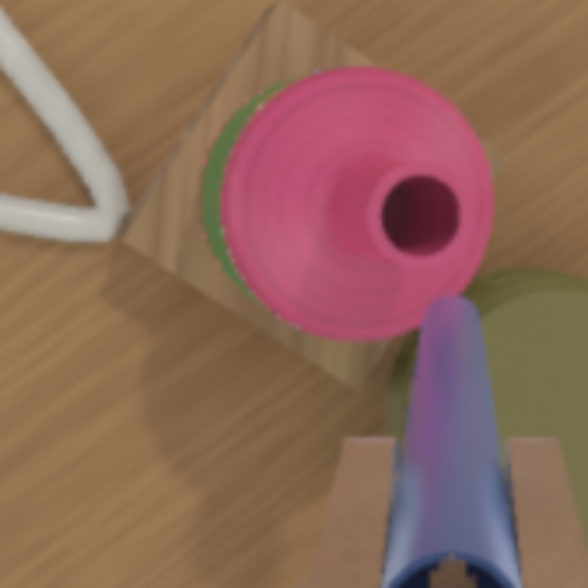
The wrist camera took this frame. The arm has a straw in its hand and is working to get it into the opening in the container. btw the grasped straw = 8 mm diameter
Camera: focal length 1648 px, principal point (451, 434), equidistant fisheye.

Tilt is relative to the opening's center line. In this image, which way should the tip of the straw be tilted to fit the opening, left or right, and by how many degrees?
Left, 14.3 degrees
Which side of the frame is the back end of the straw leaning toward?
Left
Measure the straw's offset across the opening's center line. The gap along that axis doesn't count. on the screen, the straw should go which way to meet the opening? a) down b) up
b
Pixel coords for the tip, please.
(451, 323)
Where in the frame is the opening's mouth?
(421, 215)
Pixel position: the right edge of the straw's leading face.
(480, 323)
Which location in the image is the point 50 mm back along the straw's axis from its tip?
(451, 375)
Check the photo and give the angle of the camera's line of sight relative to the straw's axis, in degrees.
6.5 degrees
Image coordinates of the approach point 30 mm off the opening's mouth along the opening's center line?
(477, 226)
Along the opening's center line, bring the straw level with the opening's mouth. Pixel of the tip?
(446, 321)
